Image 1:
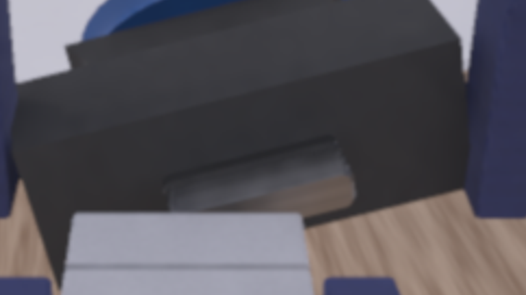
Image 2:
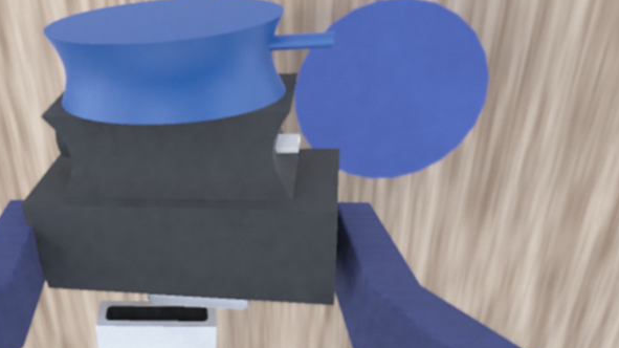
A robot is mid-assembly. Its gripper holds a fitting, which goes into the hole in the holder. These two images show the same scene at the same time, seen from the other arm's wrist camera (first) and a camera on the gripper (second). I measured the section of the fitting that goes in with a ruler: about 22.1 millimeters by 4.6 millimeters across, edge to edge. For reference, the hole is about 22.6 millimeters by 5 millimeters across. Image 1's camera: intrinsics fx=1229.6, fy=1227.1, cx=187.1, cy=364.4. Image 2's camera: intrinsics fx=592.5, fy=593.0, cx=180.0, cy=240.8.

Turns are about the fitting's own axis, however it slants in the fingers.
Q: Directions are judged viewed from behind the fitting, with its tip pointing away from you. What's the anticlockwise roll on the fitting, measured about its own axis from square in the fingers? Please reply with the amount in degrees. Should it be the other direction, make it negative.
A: -12
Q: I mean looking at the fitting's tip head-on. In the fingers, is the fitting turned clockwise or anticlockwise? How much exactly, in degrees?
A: 12 degrees anticlockwise
